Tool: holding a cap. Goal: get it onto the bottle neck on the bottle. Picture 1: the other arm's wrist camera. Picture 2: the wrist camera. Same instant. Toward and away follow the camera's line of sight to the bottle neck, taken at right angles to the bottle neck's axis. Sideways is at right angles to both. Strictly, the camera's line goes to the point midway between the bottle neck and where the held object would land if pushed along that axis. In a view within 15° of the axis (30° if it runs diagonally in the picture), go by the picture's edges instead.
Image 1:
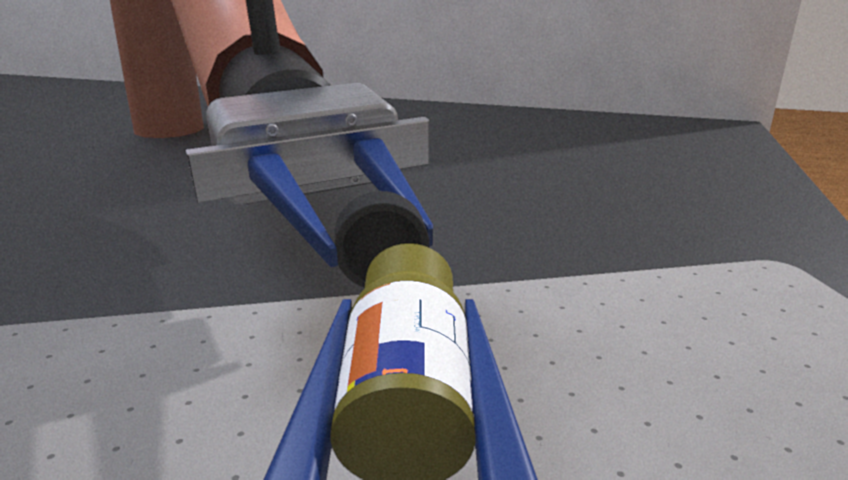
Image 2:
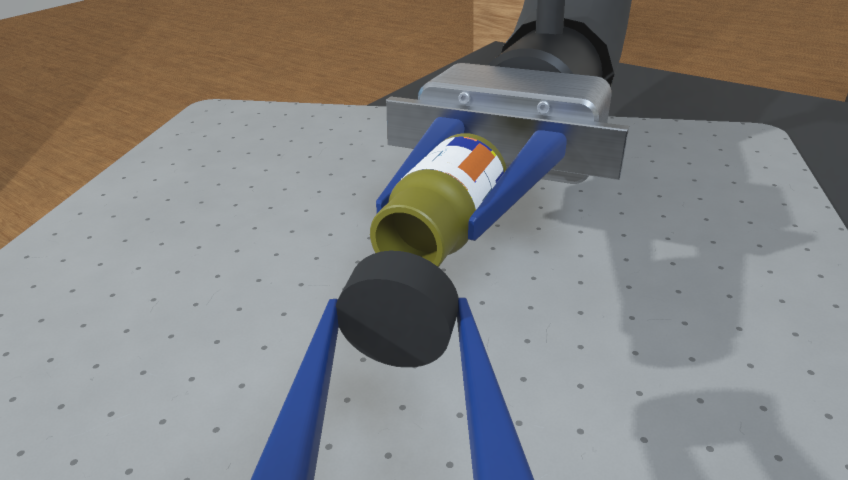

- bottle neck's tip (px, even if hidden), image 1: [409, 280]
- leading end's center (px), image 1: [382, 248]
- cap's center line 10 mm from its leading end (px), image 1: [380, 236]
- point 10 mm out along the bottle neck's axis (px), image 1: [410, 261]
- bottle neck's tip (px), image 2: [405, 242]
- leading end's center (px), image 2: [404, 295]
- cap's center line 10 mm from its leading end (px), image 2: [393, 320]
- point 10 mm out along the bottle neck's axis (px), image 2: [391, 258]
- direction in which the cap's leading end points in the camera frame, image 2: [0.24, -0.59, 0.77]
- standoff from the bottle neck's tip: 21.9 mm
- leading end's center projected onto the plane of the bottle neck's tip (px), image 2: [434, 256]
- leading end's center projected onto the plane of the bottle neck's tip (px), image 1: [377, 287]

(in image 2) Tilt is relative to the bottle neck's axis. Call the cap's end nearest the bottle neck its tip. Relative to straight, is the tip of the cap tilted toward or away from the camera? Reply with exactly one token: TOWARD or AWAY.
TOWARD

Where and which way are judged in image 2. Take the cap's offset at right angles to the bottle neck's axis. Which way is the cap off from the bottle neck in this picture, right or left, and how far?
Right, 9.1 mm

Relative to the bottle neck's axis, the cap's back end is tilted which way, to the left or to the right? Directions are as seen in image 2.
right

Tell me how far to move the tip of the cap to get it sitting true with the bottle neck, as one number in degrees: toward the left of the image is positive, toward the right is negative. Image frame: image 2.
-10°
